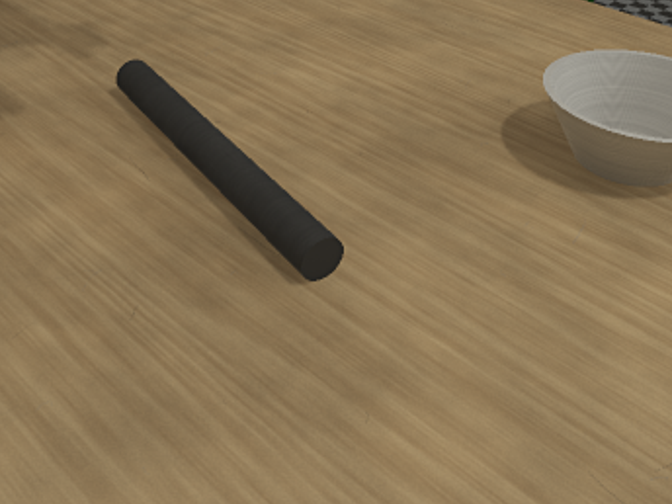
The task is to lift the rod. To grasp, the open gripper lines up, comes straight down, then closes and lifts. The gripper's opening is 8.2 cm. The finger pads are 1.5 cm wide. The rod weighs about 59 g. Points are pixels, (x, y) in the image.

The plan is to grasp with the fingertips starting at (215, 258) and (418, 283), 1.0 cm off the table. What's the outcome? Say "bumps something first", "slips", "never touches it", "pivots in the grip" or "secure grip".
slips
